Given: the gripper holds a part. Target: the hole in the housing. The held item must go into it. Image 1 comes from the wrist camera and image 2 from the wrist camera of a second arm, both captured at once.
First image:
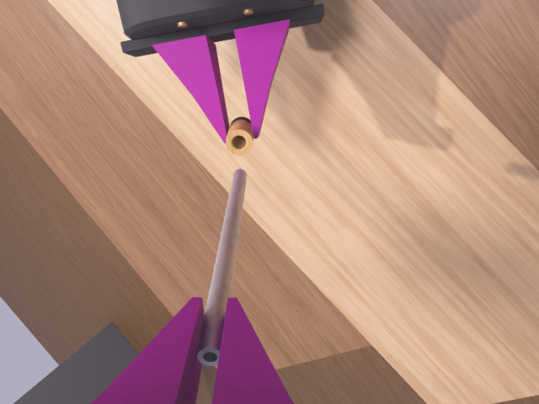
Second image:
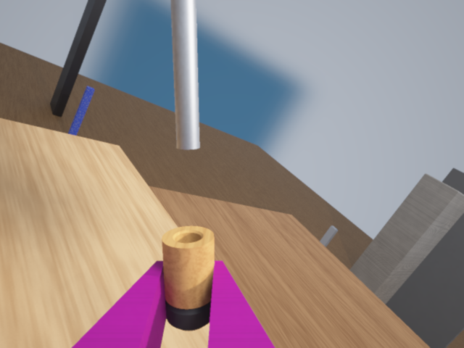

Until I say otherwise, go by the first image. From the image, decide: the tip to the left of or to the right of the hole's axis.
Right

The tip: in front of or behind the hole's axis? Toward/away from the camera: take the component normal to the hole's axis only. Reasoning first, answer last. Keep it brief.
The first image: tip at (240, 175), hole at (239, 142)
The second image: tip at (188, 147), hole at (188, 236)
Let g be the gap along the axis, d the offset away from the first image's camera, and s the offset to the right in the first image
s ≈ 3.5 mm
In the first image it looks 15.8 mm out along the axis: 0.34 g + 0.94 d - 0.02 s = 15.8
In the second image it looks 26.3 mm out along the axis: 0.91 g + 0.36 d + 0.21 s = 26.3
Solving: g = 25.0 mm, d = 7.8 mm
So: Behind

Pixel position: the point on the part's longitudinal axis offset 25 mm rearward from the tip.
(236, 197)

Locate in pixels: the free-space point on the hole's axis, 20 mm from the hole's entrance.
(236, 155)

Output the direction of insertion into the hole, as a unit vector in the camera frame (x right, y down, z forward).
[0.00, -0.47, 0.88]

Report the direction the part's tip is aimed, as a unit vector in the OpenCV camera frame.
[0.00, -0.47, 0.88]

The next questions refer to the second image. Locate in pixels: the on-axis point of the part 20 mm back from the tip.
(185, 78)

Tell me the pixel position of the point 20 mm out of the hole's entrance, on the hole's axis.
(185, 170)

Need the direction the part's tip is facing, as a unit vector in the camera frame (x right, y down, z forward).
[0.00, 0.97, 0.24]

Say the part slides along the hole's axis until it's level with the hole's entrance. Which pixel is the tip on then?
(190, 224)

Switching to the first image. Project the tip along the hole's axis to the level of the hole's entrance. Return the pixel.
(242, 157)
